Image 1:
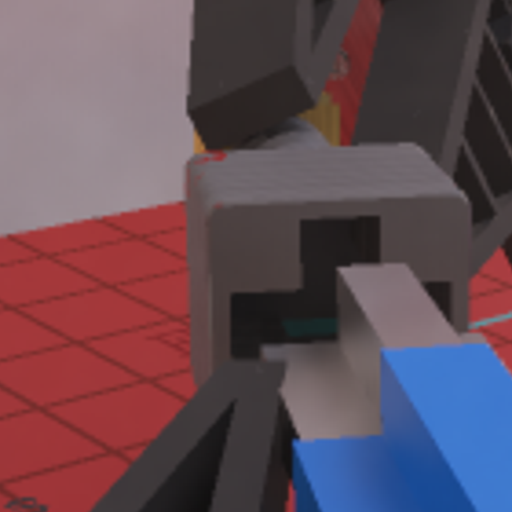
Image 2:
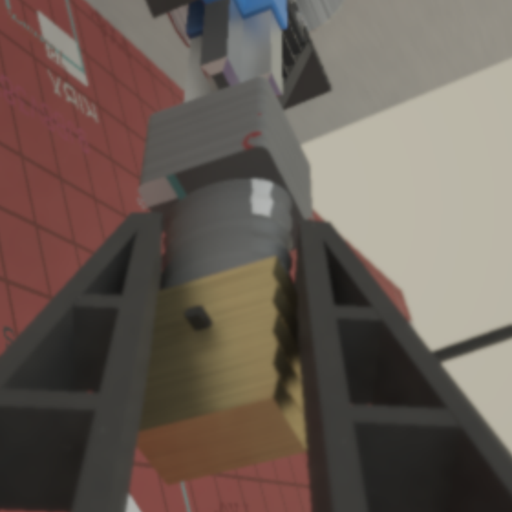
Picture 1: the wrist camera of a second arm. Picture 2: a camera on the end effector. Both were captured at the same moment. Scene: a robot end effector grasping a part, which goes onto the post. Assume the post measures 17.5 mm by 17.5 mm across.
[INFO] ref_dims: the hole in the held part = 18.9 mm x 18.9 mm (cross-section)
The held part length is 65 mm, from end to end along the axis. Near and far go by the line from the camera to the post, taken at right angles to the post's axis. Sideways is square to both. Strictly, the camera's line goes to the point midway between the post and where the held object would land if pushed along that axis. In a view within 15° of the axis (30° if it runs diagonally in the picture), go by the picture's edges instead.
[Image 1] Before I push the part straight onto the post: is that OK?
Yes. It's lined up and straight, so slide it straight on.
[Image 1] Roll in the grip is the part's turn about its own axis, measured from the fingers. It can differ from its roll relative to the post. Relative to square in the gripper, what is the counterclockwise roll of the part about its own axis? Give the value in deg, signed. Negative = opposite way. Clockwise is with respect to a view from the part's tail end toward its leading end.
26
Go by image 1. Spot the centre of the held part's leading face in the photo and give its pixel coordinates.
(341, 325)
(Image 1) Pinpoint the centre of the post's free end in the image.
(368, 365)
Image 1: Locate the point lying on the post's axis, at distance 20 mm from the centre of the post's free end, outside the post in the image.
(329, 296)
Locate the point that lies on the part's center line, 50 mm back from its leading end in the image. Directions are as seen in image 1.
(265, 190)
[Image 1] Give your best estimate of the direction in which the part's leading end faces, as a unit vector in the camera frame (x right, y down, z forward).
[0.19, 0.29, -0.94]
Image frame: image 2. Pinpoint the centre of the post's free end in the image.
(232, 103)
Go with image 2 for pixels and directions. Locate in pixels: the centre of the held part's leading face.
(230, 143)
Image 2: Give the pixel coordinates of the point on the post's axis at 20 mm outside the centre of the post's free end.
(229, 171)
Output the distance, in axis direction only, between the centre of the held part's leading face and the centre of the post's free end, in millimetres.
12 mm
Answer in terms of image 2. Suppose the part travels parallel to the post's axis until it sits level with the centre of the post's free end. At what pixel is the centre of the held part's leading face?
(232, 104)
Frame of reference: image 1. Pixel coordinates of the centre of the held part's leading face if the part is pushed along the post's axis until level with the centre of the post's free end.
(365, 368)
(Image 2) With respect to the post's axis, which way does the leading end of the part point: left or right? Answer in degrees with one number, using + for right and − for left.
0
